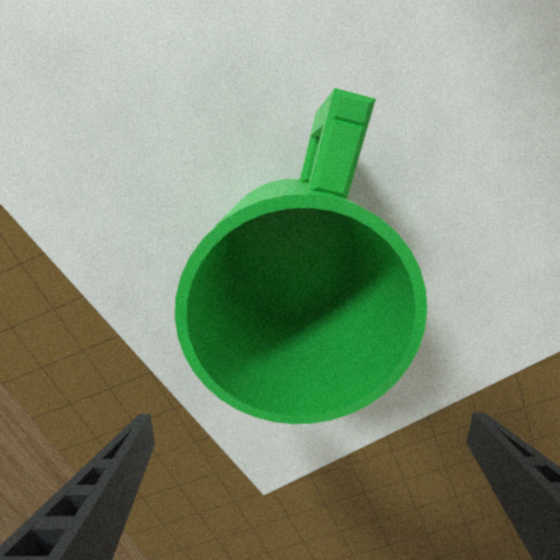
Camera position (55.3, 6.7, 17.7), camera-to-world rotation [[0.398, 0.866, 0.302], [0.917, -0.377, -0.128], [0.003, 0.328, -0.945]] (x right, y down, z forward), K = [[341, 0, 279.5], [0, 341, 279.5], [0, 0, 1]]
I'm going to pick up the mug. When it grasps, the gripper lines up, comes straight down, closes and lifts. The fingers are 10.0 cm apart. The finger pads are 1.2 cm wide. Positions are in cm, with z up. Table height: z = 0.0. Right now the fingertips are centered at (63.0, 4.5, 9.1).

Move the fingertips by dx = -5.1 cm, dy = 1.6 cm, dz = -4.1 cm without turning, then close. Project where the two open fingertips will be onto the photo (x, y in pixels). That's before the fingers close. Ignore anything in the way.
(157, 236) and (421, 235)

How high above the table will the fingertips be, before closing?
5.0 cm

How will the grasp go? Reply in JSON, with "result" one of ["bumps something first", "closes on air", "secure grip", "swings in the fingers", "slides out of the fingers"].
{"result": "secure grip"}

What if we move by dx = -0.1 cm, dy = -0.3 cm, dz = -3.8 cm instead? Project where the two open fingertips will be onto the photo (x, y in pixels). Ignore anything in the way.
(177, 363) and (415, 362)

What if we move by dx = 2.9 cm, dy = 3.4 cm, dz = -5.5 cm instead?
(284, 365) and (492, 364)

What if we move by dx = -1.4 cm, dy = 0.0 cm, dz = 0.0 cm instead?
(129, 395) and (458, 394)

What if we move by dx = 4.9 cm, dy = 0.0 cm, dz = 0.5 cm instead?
(220, 544) and (509, 542)

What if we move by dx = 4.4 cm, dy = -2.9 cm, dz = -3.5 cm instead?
(172, 462) and (388, 461)

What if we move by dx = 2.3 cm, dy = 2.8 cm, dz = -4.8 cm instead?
(267, 369) and (484, 368)
